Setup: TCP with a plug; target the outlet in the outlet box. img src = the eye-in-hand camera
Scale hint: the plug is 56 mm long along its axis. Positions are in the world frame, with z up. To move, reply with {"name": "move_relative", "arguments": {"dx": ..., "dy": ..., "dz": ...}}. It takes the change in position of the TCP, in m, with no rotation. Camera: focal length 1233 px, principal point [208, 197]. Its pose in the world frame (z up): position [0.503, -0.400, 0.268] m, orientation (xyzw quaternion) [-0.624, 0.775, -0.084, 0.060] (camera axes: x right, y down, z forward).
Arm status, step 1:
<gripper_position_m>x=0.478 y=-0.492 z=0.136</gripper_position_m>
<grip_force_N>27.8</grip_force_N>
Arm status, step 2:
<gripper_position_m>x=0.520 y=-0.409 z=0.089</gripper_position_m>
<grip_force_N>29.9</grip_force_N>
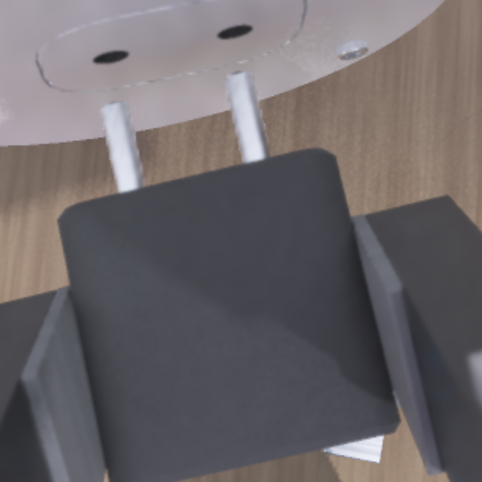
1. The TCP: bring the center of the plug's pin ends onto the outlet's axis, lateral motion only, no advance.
{"name": "move_relative", "arguments": {"dx": 0.000, "dy": -0.001, "dz": 0.000}}
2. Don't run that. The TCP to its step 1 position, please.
{"name": "move_relative", "arguments": {"dx": -0.042, "dy": -0.083, "dz": 0.047}}
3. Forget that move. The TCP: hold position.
{"name": "move_relative", "arguments": {"dx": 0.000, "dy": 0.000, "dz": 0.000}}
